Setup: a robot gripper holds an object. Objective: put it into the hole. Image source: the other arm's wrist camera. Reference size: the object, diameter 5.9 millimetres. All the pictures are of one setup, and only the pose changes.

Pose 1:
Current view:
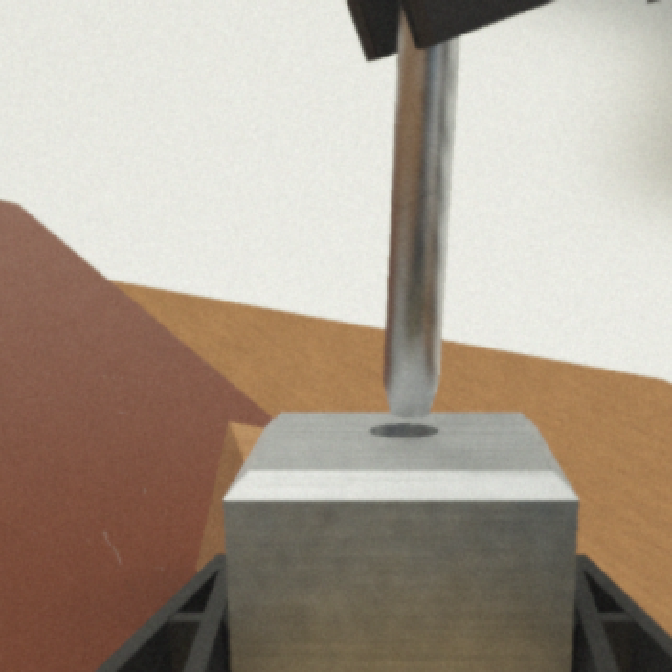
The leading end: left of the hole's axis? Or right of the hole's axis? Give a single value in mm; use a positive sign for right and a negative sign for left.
0.6
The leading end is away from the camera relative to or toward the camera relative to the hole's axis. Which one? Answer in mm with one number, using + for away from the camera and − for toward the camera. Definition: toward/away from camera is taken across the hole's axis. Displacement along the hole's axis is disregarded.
0.3
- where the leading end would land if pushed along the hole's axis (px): x=409, y=429
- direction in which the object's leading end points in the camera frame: [-0.05, 0.93, 0.36]

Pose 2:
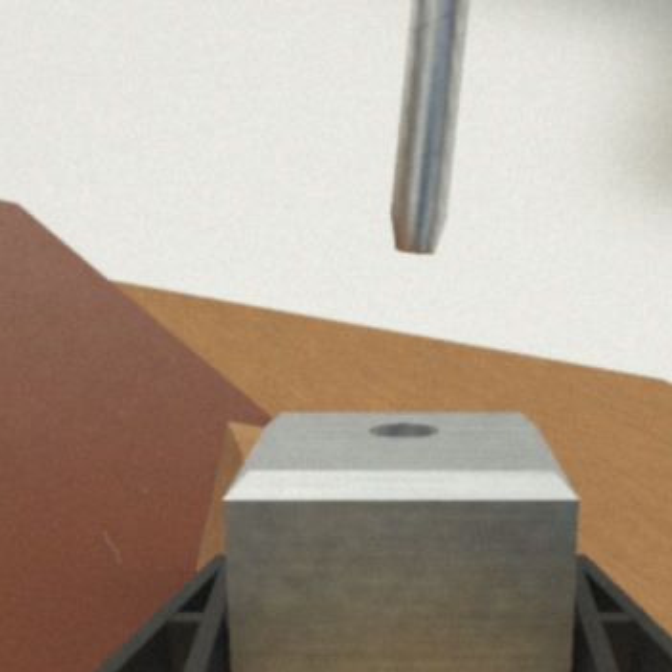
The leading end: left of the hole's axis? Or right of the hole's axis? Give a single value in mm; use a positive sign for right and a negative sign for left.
1.1
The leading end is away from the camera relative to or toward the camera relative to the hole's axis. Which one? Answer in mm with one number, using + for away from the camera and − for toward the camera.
2.4
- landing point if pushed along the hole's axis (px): x=414, y=425
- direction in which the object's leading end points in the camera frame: [-0.10, 0.99, 0.14]

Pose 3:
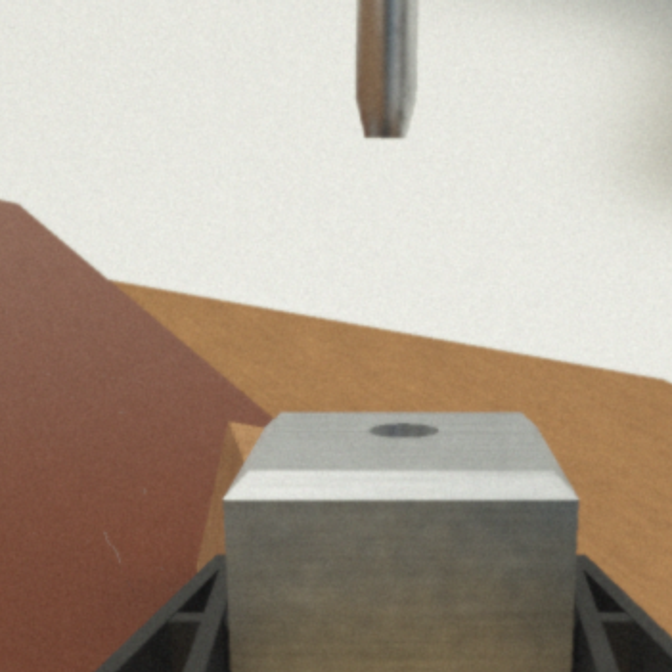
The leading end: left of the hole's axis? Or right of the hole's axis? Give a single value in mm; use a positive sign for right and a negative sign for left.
-1.8
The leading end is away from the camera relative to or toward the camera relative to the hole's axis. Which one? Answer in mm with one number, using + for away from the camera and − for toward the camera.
-0.7
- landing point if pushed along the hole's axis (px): x=386, y=431
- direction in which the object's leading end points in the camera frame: [-0.02, 0.95, 0.32]

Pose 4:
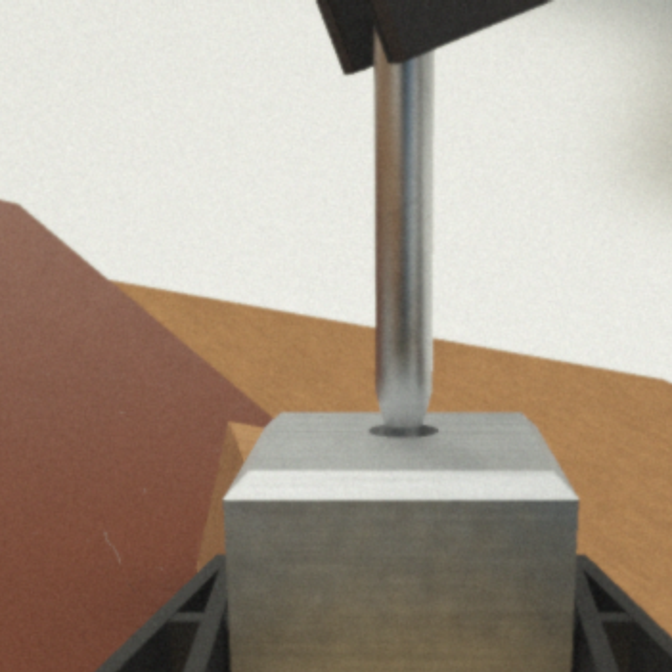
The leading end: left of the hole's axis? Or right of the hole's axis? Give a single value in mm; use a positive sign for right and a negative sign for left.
0.0
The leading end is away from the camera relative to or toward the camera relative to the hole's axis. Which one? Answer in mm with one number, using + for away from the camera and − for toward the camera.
0.0
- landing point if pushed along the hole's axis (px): x=403, y=430
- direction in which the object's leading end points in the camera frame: [0.00, 0.96, 0.29]

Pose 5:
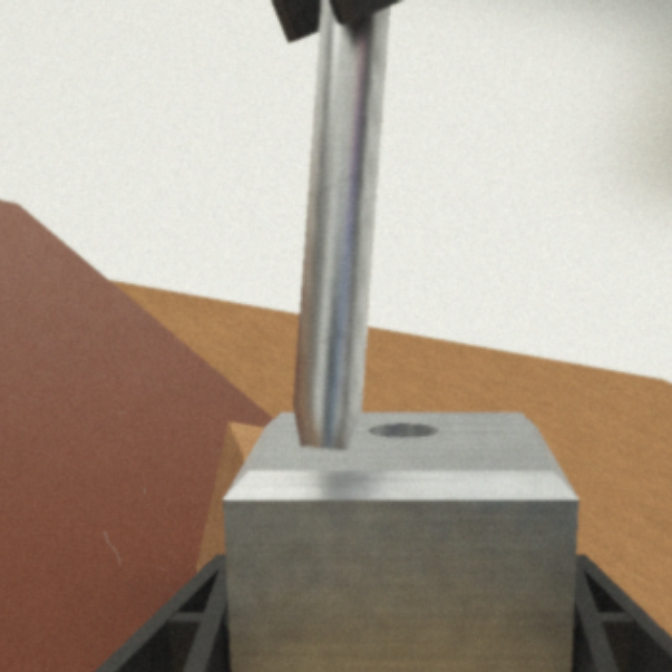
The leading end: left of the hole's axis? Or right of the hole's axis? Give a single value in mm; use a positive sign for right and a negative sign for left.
-7.5
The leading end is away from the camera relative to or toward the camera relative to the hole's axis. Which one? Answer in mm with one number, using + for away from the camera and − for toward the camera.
-21.6
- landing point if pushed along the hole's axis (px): x=324, y=482
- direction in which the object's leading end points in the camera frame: [-0.07, 1.00, 0.03]

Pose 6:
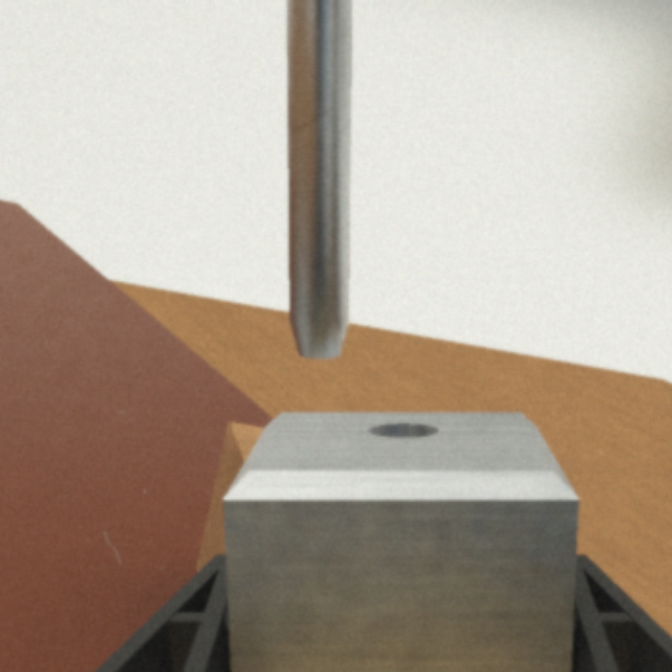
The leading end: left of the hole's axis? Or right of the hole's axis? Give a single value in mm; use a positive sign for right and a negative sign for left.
-8.5
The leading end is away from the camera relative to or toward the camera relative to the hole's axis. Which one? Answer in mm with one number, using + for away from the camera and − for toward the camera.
-4.7
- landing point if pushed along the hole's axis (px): x=321, y=440
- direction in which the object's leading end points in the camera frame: [-0.03, 0.94, 0.34]

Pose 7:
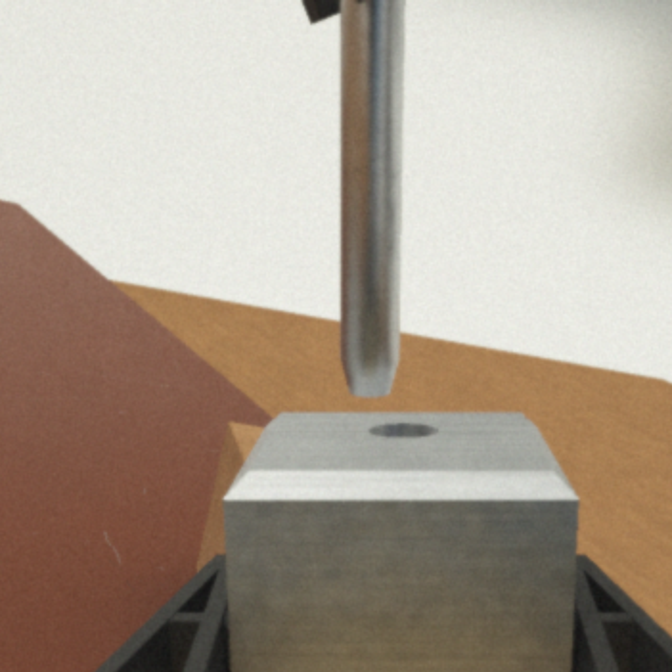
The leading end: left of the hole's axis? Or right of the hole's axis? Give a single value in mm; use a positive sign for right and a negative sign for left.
-3.5
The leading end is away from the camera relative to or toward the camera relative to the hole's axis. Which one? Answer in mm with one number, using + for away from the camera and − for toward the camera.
-4.3
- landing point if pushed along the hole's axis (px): x=369, y=439
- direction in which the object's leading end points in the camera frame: [-0.02, 0.94, 0.34]

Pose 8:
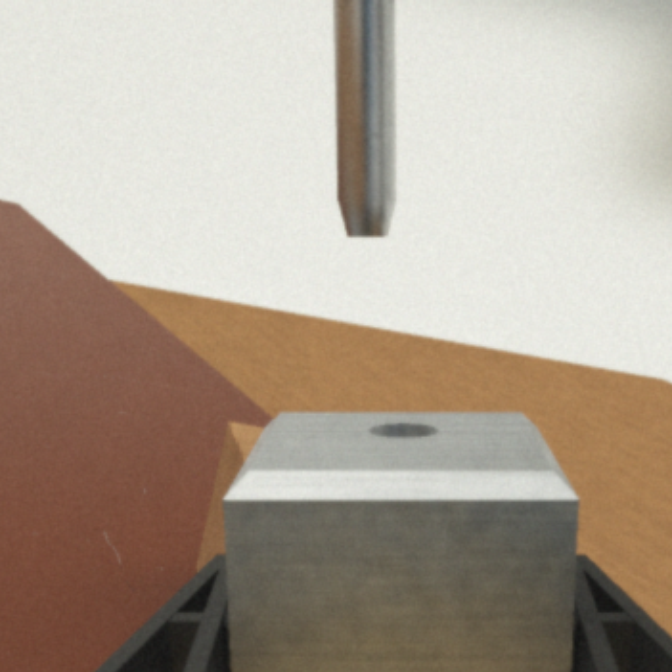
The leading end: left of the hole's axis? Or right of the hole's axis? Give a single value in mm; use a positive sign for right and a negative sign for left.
-3.6
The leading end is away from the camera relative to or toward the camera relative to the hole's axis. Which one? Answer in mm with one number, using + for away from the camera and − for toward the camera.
-0.3
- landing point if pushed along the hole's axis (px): x=369, y=431
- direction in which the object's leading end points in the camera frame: [0.01, 0.95, 0.30]
